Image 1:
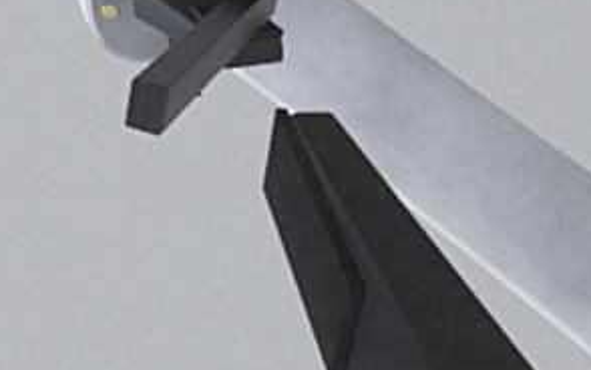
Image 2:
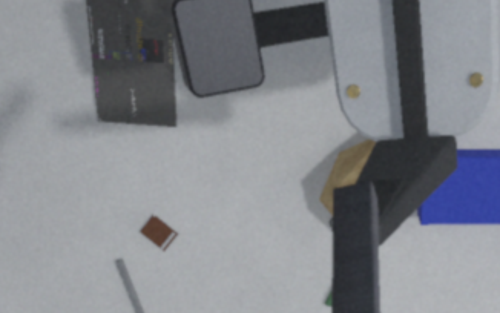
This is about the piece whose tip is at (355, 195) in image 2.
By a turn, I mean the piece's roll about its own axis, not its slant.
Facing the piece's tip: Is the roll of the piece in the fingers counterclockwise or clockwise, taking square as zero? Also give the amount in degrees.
Clockwise, 15°
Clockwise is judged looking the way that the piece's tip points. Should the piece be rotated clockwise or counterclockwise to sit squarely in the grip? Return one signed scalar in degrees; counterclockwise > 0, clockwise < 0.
-15
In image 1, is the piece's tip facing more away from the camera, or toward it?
Toward
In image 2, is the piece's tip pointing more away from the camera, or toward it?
Away
